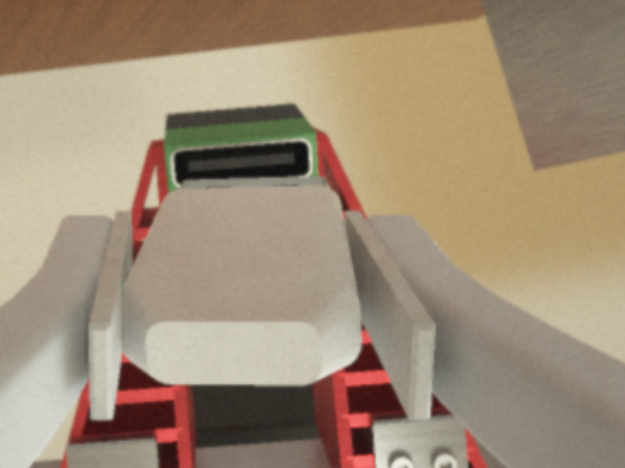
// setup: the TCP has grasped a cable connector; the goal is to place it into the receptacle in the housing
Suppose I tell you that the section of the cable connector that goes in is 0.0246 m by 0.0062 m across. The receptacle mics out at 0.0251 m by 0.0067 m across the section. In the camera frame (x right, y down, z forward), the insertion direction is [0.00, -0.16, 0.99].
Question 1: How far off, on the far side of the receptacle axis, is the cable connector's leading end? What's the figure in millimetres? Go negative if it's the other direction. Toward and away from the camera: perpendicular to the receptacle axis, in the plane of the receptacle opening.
+2.0

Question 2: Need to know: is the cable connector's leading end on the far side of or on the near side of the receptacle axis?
far side

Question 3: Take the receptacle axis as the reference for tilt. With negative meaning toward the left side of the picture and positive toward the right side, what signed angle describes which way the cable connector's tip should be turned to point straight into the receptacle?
-7.9°

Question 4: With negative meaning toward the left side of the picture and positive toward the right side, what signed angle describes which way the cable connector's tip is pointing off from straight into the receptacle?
+7.9°

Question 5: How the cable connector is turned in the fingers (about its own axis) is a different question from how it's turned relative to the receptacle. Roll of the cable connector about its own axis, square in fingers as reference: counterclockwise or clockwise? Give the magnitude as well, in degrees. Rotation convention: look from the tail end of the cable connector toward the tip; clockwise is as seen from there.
counterclockwise, 4.3°

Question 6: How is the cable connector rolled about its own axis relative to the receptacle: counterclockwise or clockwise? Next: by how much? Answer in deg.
clockwise, 0.7°

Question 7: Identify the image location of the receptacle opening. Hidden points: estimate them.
(241, 163)

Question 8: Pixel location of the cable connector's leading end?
(253, 195)

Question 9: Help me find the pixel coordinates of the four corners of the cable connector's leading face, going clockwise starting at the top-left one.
(180, 179), (327, 175), (328, 211), (183, 214)

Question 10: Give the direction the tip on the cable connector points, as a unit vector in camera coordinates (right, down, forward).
[0.14, -0.19, 0.97]

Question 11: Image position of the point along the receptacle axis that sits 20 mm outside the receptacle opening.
(251, 196)

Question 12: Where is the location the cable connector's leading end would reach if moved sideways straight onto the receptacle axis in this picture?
(247, 184)

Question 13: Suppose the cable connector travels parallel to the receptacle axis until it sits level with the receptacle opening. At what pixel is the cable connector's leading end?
(247, 173)
